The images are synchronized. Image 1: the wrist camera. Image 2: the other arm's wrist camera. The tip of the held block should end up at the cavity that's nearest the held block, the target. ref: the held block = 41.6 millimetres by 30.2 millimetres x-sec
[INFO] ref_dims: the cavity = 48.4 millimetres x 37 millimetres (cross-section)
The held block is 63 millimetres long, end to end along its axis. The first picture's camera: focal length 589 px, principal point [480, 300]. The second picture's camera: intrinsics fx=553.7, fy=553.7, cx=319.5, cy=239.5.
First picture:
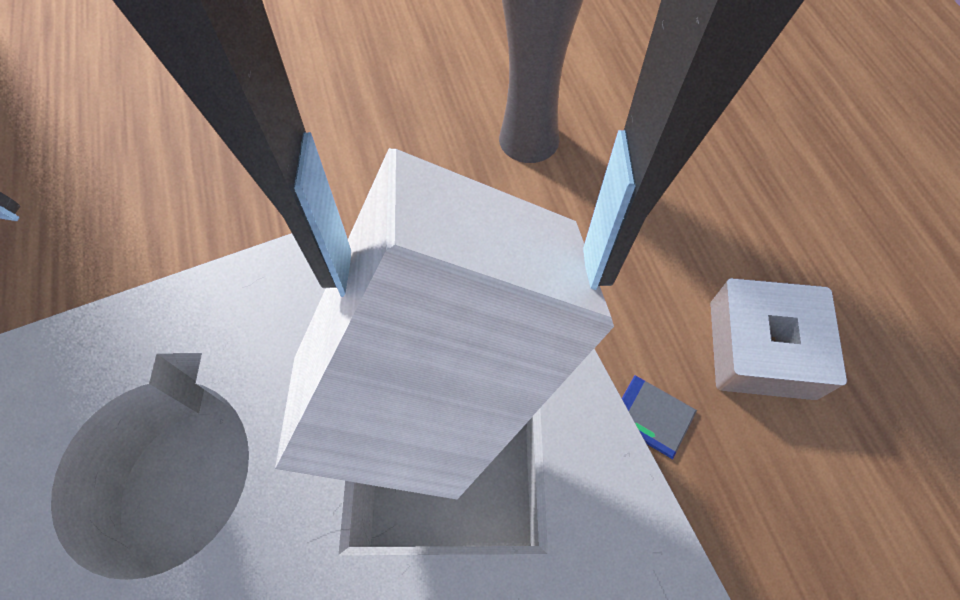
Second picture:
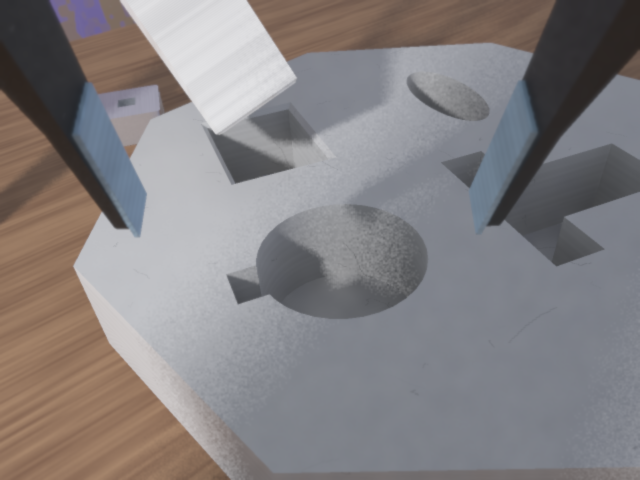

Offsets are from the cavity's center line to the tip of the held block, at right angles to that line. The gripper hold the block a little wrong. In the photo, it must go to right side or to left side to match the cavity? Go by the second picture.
Right side
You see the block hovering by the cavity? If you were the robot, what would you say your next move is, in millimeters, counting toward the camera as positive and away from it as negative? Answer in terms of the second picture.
-16.8 mm
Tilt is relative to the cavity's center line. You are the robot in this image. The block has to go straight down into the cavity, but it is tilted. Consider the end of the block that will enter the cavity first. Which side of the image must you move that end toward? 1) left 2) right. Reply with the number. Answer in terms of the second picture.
1
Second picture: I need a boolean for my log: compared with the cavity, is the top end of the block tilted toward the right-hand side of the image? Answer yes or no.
no
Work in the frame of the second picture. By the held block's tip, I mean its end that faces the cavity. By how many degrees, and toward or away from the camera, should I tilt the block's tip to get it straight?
25.3 degrees, away from the camera.
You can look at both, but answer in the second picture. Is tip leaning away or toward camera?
toward
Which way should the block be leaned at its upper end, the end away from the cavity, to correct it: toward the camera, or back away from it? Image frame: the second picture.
Toward the camera
